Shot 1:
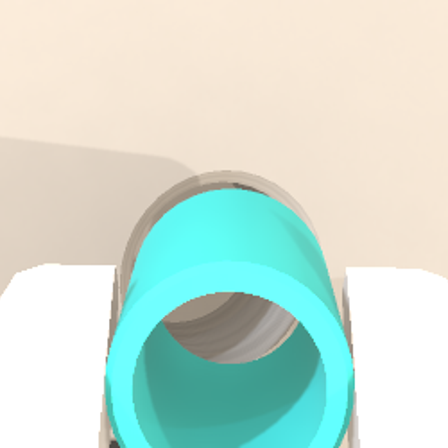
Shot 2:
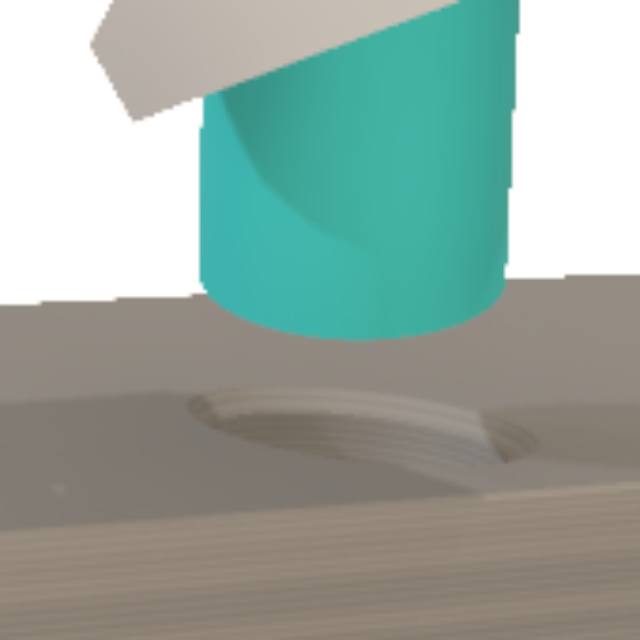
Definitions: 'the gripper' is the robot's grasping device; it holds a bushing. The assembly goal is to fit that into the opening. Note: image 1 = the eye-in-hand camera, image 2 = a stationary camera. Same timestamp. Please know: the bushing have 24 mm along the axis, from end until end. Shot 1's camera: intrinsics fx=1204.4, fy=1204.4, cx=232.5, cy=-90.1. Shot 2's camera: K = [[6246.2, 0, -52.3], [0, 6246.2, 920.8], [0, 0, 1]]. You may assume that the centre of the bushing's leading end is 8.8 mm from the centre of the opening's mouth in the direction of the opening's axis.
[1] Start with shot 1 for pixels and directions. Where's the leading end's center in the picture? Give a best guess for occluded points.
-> (230, 287)
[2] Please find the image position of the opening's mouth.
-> (224, 277)
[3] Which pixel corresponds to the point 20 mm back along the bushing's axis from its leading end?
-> (229, 370)
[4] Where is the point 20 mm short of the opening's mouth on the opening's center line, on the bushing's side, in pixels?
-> (284, 325)
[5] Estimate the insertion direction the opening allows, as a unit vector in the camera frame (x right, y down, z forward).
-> [-0.25, 0.10, 0.96]
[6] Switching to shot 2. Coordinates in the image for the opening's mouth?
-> (363, 425)
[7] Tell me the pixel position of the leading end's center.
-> (351, 273)
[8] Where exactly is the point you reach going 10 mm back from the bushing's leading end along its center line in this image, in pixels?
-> (357, 110)
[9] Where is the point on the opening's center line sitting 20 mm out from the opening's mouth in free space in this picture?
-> (404, 78)
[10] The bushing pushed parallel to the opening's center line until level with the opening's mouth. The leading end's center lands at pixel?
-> (334, 424)
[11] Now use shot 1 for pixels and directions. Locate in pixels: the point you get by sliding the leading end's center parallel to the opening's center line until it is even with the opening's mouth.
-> (207, 269)
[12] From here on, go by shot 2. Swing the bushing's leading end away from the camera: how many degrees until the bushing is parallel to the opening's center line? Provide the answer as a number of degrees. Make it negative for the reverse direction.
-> -15
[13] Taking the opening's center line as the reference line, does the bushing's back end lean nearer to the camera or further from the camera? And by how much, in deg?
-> Nearer, 15°
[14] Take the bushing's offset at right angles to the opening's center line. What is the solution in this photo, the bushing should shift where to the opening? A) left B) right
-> B
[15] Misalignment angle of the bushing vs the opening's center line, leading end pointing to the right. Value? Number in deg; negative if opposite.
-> 4
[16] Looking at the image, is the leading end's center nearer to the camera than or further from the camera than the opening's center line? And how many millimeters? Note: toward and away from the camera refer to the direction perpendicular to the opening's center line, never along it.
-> Nearer, 0.8 mm
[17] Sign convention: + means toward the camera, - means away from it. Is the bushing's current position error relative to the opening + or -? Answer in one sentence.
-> The error is +.
